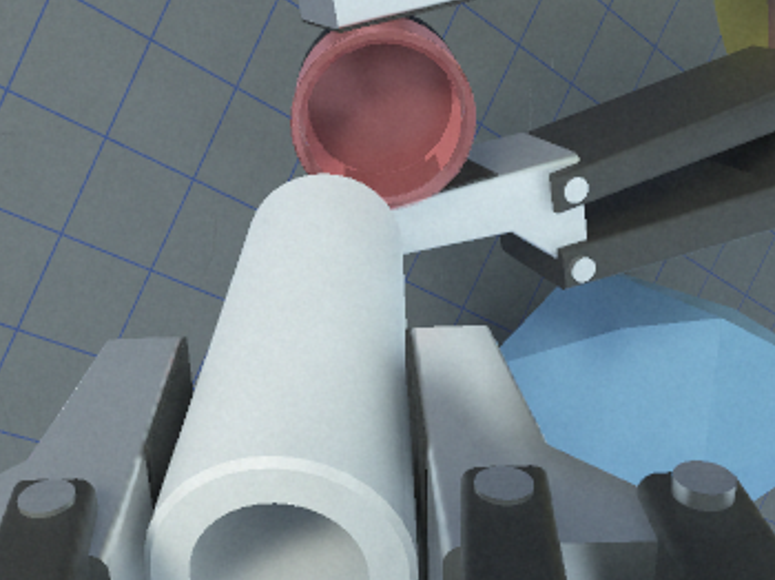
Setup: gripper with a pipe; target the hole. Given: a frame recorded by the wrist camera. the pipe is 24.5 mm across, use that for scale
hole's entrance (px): (382, 124)
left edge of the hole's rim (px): (304, 127)
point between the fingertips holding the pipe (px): (301, 418)
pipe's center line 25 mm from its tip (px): (314, 317)
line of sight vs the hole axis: 13.8 deg
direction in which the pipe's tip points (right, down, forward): [0.08, -0.41, 0.91]

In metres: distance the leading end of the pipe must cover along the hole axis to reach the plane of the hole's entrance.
Hard to tell when looking along the axis: about 0.003 to 0.020 m. A side view would settle it.
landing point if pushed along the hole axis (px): (325, 232)
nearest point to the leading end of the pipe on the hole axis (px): (384, 135)

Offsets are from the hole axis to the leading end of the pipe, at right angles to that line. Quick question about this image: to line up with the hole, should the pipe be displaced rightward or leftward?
It should be displaced rightward.

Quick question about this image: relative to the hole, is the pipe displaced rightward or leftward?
It's displaced leftward.

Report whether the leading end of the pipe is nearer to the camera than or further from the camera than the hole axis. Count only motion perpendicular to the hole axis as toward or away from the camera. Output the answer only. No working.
further

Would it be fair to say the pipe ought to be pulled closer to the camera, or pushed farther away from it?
pulled

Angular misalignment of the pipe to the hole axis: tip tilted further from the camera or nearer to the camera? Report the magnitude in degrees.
1.5 deg nearer

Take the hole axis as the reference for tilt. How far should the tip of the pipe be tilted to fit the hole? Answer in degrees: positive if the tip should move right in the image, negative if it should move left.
-2.1°

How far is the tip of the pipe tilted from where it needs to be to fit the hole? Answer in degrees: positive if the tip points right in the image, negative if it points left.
+2.1°
